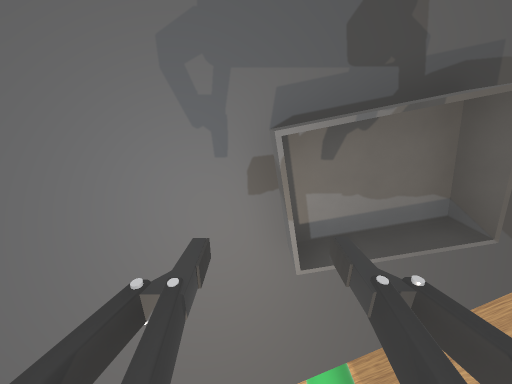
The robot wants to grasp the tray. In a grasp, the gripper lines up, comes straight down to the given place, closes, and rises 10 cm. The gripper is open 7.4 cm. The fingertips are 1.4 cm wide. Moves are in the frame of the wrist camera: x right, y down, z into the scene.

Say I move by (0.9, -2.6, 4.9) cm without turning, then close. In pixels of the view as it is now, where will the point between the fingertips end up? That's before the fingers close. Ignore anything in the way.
(276, 201)

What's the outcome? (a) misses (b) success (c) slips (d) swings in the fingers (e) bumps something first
b

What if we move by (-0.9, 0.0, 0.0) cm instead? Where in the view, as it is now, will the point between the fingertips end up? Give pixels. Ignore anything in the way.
(256, 247)

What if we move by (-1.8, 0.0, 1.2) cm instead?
(242, 242)

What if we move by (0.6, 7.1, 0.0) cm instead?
(279, 361)

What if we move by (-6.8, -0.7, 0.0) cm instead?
(160, 235)
